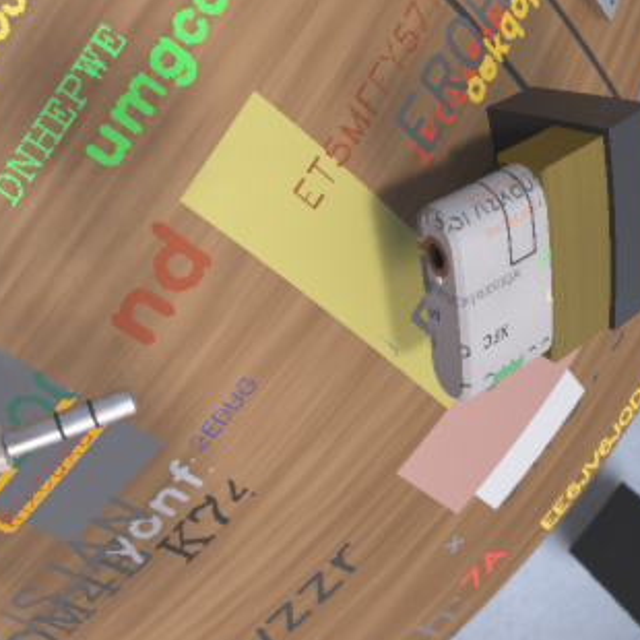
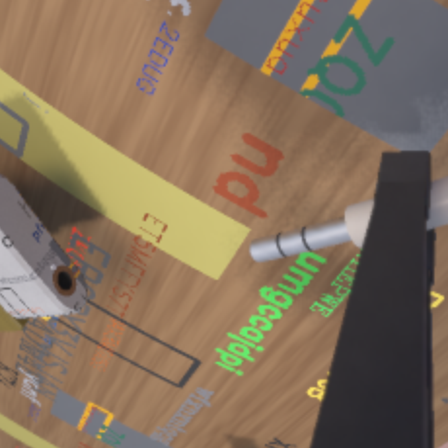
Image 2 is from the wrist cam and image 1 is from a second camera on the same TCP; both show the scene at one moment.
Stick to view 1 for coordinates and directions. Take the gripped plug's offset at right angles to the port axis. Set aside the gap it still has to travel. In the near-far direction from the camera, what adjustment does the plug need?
Move it farther from the camera.
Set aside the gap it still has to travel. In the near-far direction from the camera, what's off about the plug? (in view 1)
It's too near the camera.
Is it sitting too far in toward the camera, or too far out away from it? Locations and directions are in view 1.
Too far in toward the camera
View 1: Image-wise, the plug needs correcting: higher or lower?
Higher
